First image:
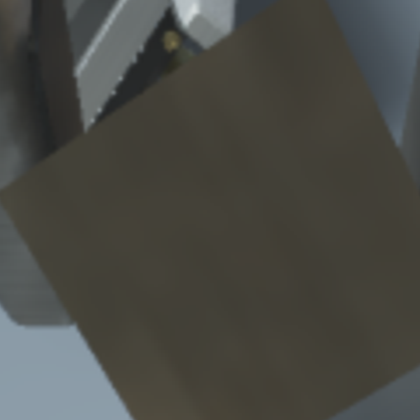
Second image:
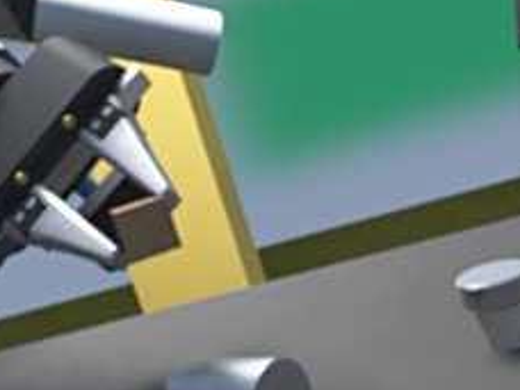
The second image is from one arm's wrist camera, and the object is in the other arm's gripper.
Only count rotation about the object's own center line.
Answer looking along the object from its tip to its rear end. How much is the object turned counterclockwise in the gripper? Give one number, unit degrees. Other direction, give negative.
-32
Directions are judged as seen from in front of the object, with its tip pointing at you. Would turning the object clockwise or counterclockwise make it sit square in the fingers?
counterclockwise
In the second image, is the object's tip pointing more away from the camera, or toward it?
toward
